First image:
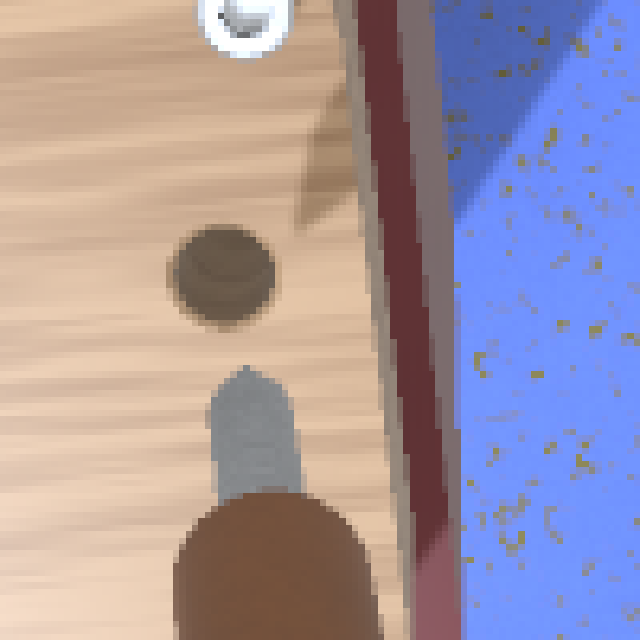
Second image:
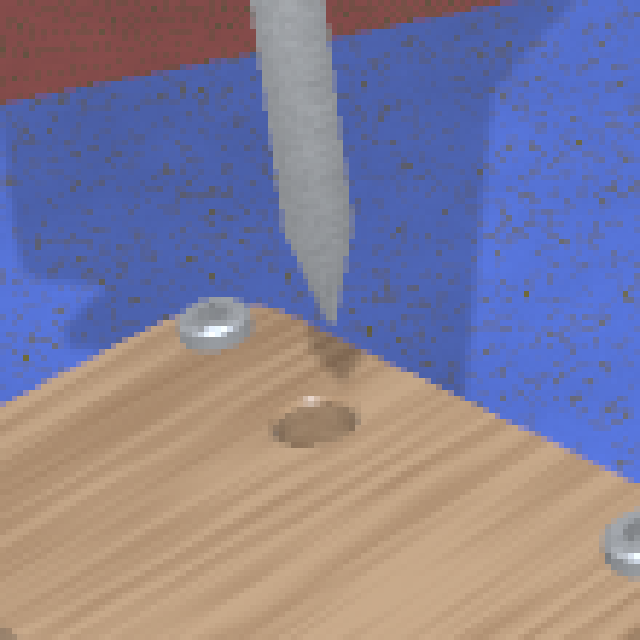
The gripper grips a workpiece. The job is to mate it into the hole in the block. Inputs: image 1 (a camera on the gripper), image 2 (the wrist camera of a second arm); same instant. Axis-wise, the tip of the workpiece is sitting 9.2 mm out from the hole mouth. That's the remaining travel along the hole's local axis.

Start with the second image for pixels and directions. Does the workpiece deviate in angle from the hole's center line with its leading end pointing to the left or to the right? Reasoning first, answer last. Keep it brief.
Leading end at [331, 321]
20 mm back along its center line: [296, 65]
If it were straight, that would be at [283, 75]
The difference has a component of 15.1 px to the right
At about 14.33 px/mm, that's 15.1 / 14.33 = 1.1 mm
Its rear end leans asin(1.1 / 20) = 3° that way, so its leading end points to the left
So: Left
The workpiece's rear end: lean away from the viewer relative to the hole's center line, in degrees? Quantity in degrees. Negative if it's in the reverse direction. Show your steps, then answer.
If it were straight, the workpiece would be seen about 60° from end-on
It's seen about 65° from end-on
Its rear end leans 65 - 60 = 5° away from the viewer, so its leading end points toward the viewer
So: +5
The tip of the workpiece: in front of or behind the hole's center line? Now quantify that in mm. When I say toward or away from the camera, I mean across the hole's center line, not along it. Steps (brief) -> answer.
The second image: leading end at [331, 321], hole at [314, 420]
The first image: leading end at [245, 371], hole at [224, 277]
Let g be the gap along the axis, d the offset away from the second image's camera, and s the offset to the right in the second image
s ≈ 2.7 mm
In the second image it looks 7.0 mm out along the axis: 0.85 g + 0.53 d = 7.0
In the first image it looks 5.5 mm out along the axis: 0.36 g - 0.88 d + 0.31 s = 5.5
Solving: g = 9.2 mm, d = -1.5 mm
So: In front, 1.5 mm
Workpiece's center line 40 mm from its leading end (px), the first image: [277, 628]
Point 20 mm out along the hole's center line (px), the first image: [209, 399]
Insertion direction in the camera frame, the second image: [0.11, 0.82, 0.56]
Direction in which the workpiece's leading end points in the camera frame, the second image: [0.07, 0.87, 0.48]
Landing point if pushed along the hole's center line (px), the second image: [351, 424]
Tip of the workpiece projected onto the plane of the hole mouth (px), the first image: [251, 316]
